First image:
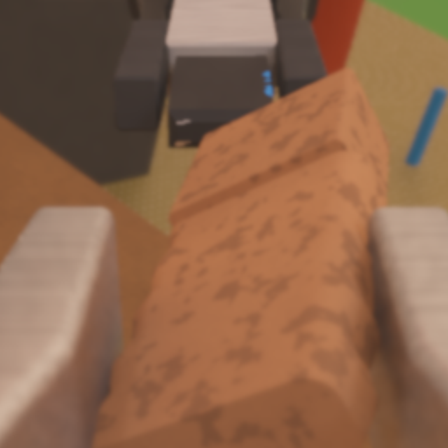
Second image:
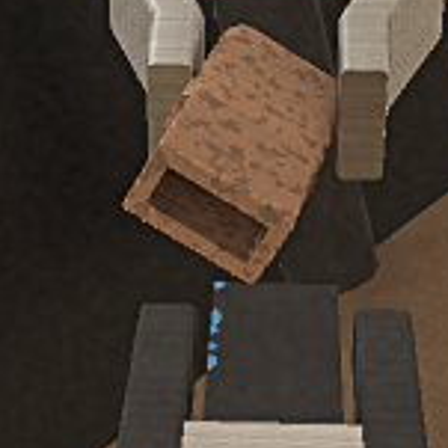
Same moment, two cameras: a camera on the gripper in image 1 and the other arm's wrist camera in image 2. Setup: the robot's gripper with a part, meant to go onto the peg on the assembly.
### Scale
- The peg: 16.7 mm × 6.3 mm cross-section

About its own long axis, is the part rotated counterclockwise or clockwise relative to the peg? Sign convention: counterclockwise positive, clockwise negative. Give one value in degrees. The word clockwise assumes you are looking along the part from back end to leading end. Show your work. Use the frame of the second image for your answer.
Across its leading end, its midline runs from (140, 174) to (274, 256)
Matched to the peg, that would run from (131, 208) to (285, 222)
So it's rolled about 29° counterclockwise
Answer: 29
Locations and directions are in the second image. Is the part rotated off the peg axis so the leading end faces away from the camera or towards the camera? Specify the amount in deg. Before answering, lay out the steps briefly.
Leading end at (207, 215)
50 mm back along its center line: (266, 100)
If it were straight, that would be at (222, 82)
The difference has a component of 13.8 px away from the camera
At about 5.07 px/mm, that's 13.8 / 5.07 = 2.7 mm
Its back end leans asin(2.7 / 50) = 3° that way, so its leading end points towards the camera
Answer: 3° towards
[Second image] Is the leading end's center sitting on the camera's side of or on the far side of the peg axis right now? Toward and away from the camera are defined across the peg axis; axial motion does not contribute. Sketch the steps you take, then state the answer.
The second image: leading end at (207, 215), peg at (276, 296)
The first image: leading end at (295, 141), peg at (220, 132)
Let g be the gap along the axis, d the offset away from the second image's camera, and s the offset to the right in the second image
s ≈ -10.7 mm
In the second image it looks 11.8 mm out along the axis: 0.53 g - 0.85 d - 0.04 s = 11.8
In the first image it looks 1.1 mm out along the axis: 0.32 g + 0.94 d + 0.07 s = 1.1
Solving: g = 15.9 mm, d = -3.5 mm
Answer: Camera's side
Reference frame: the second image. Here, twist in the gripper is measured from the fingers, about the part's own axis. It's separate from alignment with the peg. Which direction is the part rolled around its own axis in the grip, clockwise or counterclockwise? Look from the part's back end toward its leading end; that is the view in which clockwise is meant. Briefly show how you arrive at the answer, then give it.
Across its leading end, its midline runs from (140, 174) to (274, 256)
Square in the fingers, that would run from (131, 208) to (285, 222)
So it's rolled about 29° counterclockwise
Answer: Counterclockwise
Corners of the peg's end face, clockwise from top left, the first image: (176, 122), (264, 122), (264, 141), (177, 142)
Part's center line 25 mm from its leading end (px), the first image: (274, 225)
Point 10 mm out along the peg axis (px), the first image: (220, 154)
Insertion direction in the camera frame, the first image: [-0.01, -0.51, 0.86]
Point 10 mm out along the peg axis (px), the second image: (277, 260)
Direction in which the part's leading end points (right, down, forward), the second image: [-0.18, 0.44, -0.88]
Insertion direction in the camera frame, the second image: [-0.03, 0.50, -0.86]
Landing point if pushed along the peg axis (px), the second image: (200, 270)
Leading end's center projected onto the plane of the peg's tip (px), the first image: (288, 106)
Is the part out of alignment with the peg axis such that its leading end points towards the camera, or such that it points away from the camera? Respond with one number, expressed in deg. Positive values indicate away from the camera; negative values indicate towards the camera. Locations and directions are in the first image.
-3
